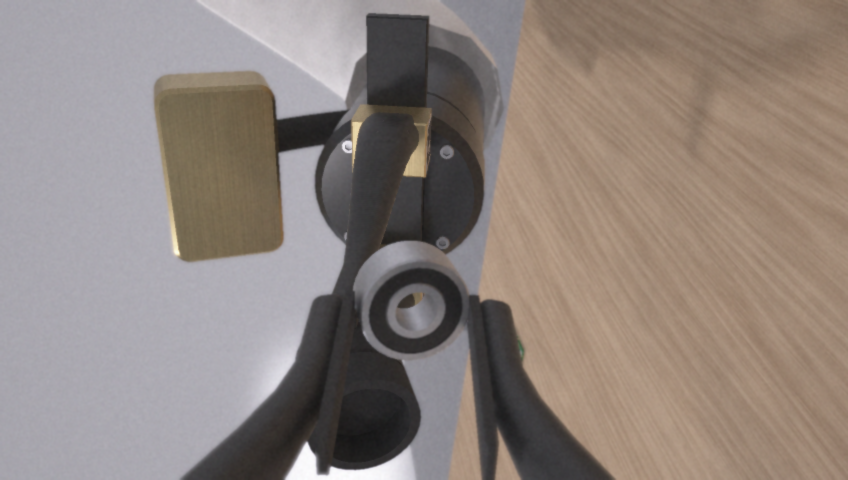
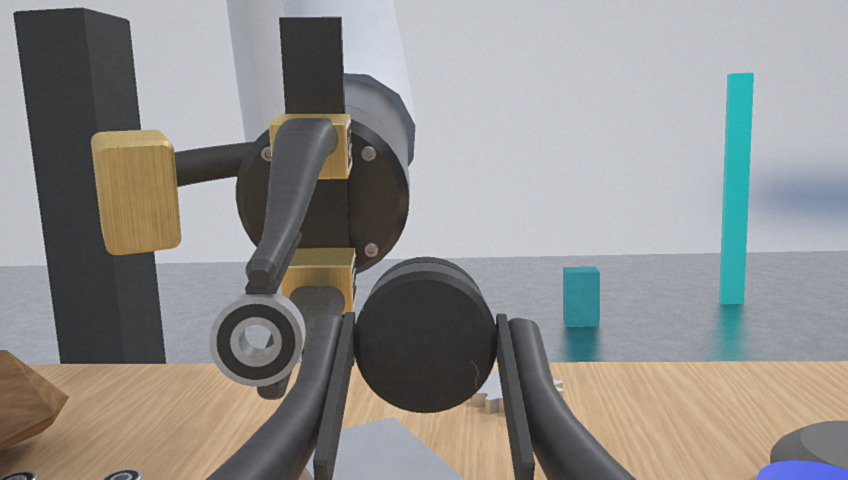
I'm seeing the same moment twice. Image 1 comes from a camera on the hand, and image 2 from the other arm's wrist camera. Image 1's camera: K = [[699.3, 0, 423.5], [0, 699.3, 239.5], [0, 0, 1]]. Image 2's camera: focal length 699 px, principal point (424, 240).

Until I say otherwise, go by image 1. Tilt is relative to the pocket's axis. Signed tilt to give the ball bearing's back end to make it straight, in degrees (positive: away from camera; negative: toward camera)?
+6°
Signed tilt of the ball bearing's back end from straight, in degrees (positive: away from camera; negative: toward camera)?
-6°
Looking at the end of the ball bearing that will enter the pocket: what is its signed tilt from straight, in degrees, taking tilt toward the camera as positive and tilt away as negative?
-6°
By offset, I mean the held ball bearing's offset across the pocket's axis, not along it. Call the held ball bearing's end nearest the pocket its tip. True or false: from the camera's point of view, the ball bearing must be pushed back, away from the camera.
True
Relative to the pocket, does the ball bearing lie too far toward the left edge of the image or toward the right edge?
It lies too far toward the right edge.
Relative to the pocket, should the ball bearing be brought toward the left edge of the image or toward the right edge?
It should be brought toward the left edge.
